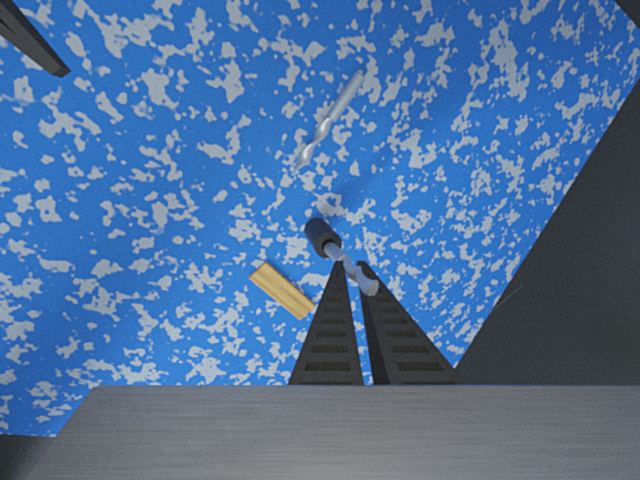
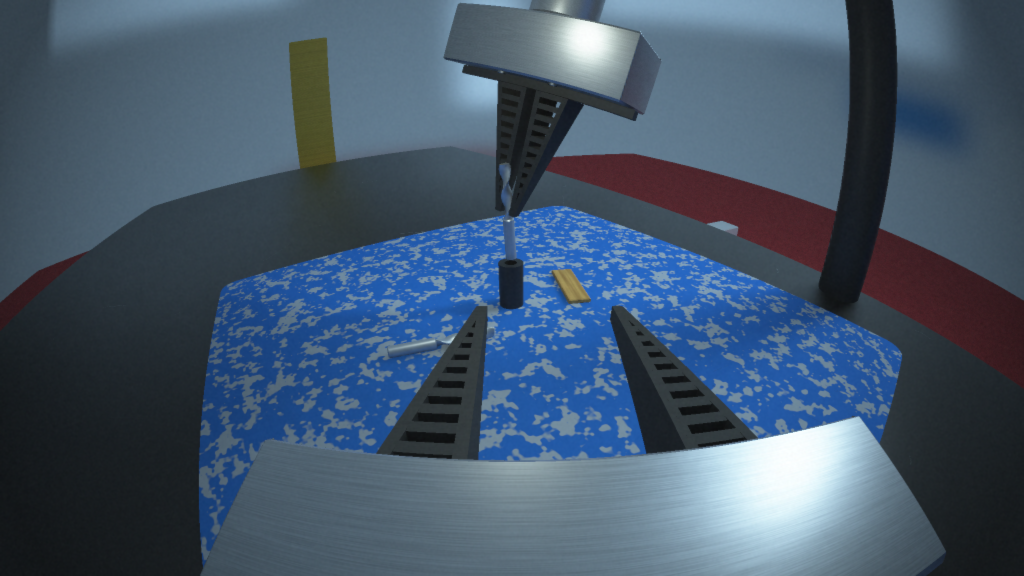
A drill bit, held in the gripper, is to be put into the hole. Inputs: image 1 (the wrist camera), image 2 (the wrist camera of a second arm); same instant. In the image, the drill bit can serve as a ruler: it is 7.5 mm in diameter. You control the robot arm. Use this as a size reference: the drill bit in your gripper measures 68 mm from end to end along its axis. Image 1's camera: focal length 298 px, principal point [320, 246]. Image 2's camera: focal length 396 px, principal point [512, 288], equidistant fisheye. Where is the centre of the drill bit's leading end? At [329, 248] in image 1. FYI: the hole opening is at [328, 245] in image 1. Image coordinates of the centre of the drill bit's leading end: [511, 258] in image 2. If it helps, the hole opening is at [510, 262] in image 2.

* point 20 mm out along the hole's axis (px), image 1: [338, 258]
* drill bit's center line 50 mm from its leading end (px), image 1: [357, 274]
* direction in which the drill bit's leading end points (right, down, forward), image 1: [-0.22, -0.24, 0.95]
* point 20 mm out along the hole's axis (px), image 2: [510, 235]
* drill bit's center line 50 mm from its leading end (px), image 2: [506, 190]
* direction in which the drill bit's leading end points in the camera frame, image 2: [0.06, 0.83, 0.55]
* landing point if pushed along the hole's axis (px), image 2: [511, 262]
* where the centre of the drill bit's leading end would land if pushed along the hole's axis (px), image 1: [328, 246]
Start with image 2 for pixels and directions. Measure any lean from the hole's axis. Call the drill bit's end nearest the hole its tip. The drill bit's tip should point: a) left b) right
a
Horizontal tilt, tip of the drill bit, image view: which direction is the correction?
Left
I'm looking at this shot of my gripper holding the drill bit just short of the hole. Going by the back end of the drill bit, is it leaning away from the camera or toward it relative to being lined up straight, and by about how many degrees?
Toward the camera, 7°
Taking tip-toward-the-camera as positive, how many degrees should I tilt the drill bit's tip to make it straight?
7 degrees
